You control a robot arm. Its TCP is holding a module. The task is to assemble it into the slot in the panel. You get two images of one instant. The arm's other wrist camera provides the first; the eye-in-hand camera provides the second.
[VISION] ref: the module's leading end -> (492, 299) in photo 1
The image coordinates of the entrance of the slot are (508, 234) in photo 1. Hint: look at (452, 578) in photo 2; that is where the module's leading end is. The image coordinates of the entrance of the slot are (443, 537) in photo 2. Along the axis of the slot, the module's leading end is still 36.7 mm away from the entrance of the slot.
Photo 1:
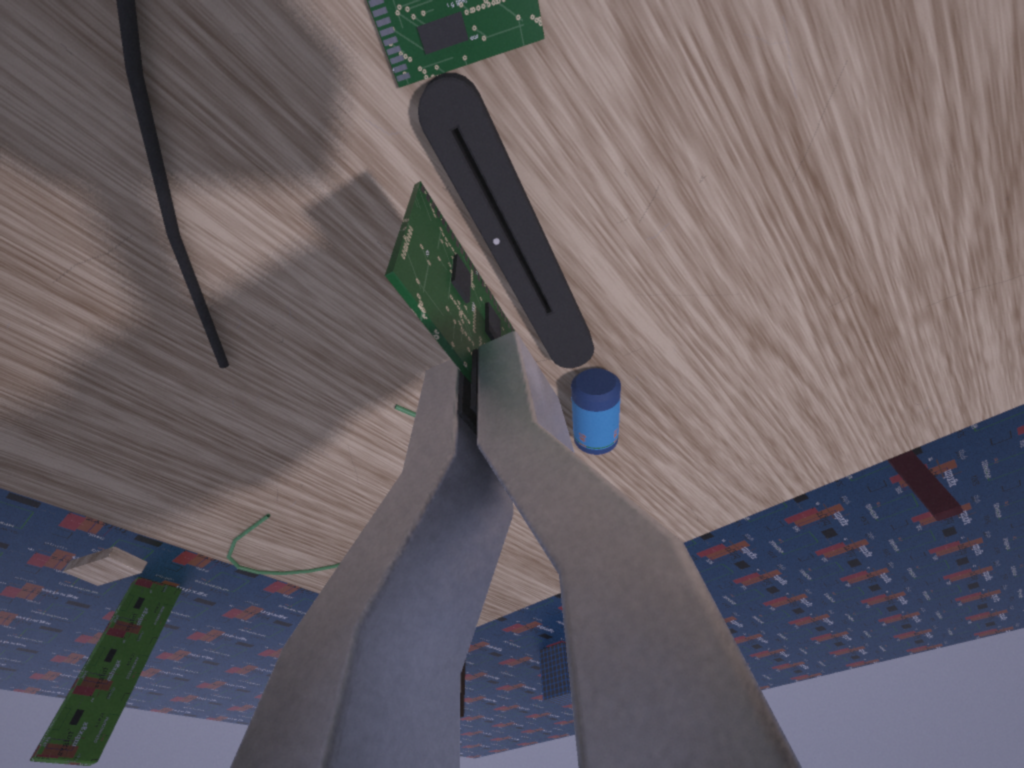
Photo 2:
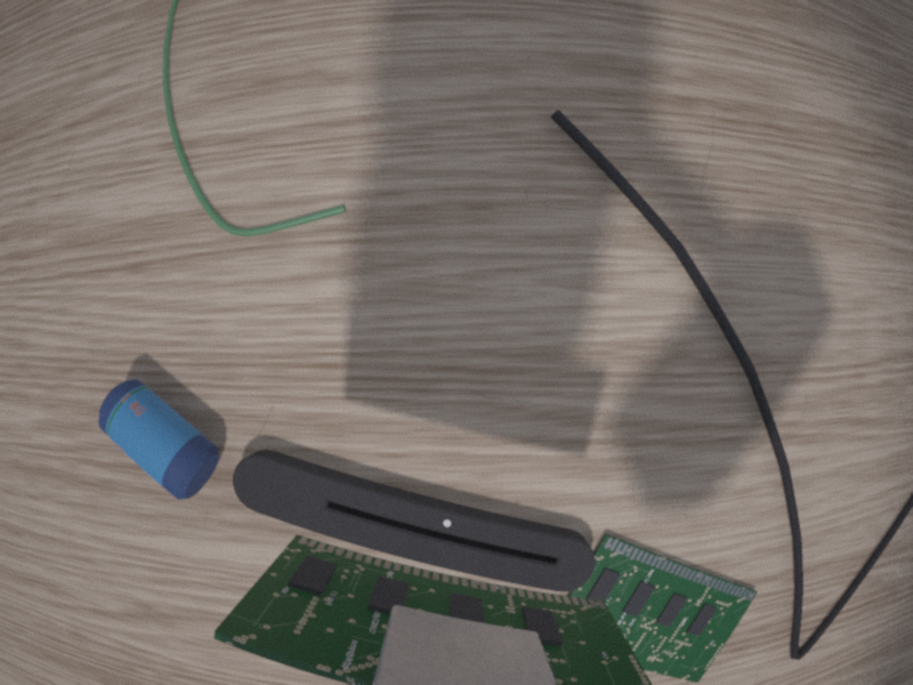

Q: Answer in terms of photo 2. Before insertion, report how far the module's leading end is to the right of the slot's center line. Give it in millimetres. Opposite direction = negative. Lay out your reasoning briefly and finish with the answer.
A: Leading end at (452, 578), slot at (443, 537)
Gap along the axis ≈ 36.7 mm
Pushed straight in, it lands at (453, 520)
Its miss has a component of 9.6 px to the right
Scale that way ≈ 3.61 px/mm
Offset = 9.6 / 3.61 = 2.7 mm
Answer: 2.7

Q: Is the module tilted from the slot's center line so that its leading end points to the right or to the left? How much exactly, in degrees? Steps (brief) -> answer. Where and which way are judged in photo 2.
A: Leading end at (452, 578)
10 mm back along its center line: (451, 601)
If it were straight, that would be at (451, 601)
The difference has a component of 0.0 px to the right
At about 5.31 px/mm, that's 0.0 / 5.31 = 0.0 mm
Its back end leans asin(0.0 / 10) = 0° that way
Answer: 0 deg

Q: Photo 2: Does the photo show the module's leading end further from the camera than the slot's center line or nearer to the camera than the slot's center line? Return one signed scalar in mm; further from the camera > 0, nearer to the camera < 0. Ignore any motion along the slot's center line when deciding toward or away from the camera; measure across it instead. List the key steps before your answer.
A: Photo 2: leading end at (452, 578), slot at (443, 537)
Photo 1: leading end at (492, 299), slot at (508, 234)
Let g be the gap along the axis, d the offset away from photo 2's camera, and s the offset to the right in photo 2
s ≈ 2.7 mm
In photo 2 it looks 8.7 mm out along the axis: 0.37 g + 0.93 d - 0.02 s = 8.7
In photo 1 it looks 15.6 mm out along the axis: 0.41 g - 0.5 d - 0.76 s = 15.6
Solving: g = 36.7 mm, d = -5.2 mm
Answer: -5.2

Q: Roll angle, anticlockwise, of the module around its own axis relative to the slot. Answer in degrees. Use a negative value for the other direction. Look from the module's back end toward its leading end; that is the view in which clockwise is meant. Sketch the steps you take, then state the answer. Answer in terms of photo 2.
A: Across its leading end, its midline runs from (302, 538) to (597, 603)
Matched to the slot, that would run from (302, 536) to (596, 605)
So it's rolled about 1° anticlockwise
Answer: 1
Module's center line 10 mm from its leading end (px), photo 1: (492, 320)
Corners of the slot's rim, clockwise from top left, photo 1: (452, 134), (458, 131), (551, 310), (546, 313)
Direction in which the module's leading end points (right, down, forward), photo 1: [-0.05, -0.67, 0.74]
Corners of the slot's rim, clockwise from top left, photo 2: (330, 502), (555, 558), (553, 564), (328, 508)
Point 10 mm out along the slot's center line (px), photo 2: (442, 551)
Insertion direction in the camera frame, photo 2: [0.00, 0.01, 1.00]
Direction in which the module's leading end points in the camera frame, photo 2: [0.00, 0.01, 1.00]
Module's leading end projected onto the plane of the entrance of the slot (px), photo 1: (490, 238)
